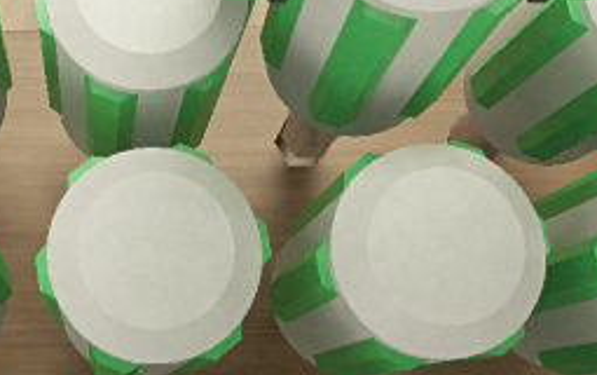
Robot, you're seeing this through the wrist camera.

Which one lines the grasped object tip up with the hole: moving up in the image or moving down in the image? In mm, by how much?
1 mm up

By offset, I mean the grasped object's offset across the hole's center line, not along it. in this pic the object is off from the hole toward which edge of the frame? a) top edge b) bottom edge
b

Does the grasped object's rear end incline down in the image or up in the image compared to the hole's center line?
up

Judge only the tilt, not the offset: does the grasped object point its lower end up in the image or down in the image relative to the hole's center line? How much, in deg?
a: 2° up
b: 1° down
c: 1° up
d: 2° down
d

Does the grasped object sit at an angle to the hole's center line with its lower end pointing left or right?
right

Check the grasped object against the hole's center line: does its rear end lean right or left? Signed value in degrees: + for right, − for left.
-2
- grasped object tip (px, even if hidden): [307, 136]
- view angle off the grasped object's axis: 16°
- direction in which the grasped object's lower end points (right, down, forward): [0.03, 0.30, 0.95]
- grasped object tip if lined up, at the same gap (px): [309, 130]
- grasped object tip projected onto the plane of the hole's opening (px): [299, 147]
